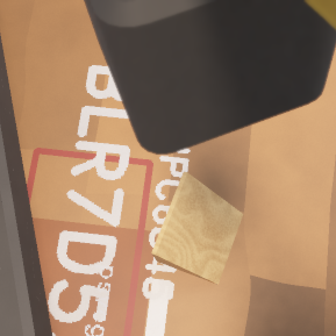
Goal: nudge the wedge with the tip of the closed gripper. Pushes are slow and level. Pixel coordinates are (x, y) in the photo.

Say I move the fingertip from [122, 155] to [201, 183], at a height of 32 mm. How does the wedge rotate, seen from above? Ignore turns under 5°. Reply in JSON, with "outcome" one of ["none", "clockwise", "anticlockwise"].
{"outcome": "clockwise"}
